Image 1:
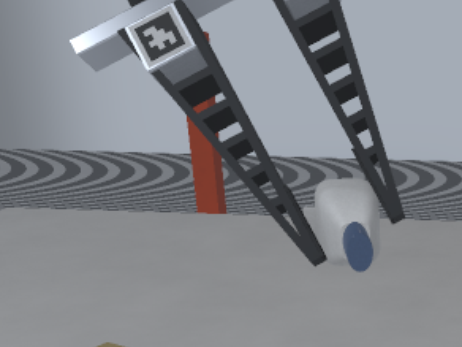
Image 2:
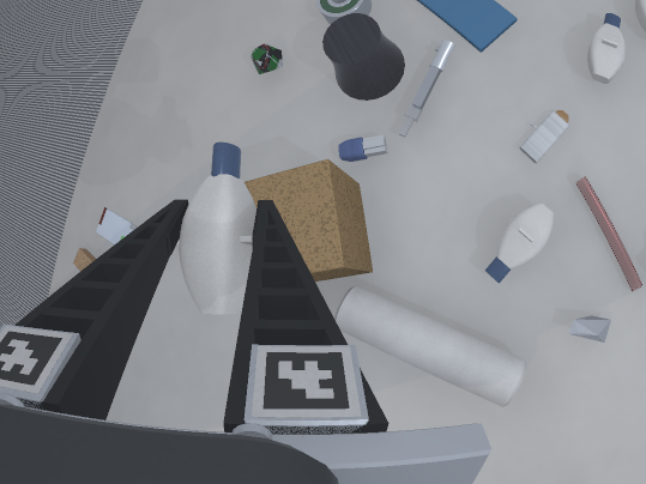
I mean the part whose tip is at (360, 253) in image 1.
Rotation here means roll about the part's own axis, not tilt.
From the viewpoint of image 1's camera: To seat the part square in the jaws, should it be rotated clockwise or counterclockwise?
counterclockwise
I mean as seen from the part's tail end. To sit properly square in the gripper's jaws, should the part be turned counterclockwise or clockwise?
clockwise
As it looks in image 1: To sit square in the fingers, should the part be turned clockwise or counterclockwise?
counterclockwise
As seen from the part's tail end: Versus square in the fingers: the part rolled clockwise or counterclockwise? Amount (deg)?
counterclockwise, 26.0°
